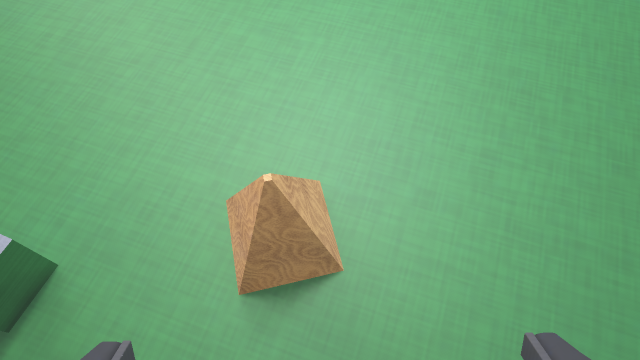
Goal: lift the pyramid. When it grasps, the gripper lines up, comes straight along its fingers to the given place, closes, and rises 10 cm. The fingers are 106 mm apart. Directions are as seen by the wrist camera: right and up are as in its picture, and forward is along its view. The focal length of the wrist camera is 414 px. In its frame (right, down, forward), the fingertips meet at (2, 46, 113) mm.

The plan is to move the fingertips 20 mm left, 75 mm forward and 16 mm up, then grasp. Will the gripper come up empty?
Yes.

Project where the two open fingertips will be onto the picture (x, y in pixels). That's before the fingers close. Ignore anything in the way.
(163, 247) and (396, 242)

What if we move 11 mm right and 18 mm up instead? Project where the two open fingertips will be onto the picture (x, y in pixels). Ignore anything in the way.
(173, 284) and (561, 276)

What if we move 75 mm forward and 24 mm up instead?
(207, 229) and (441, 224)

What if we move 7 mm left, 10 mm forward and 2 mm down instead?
(126, 344) and (482, 337)
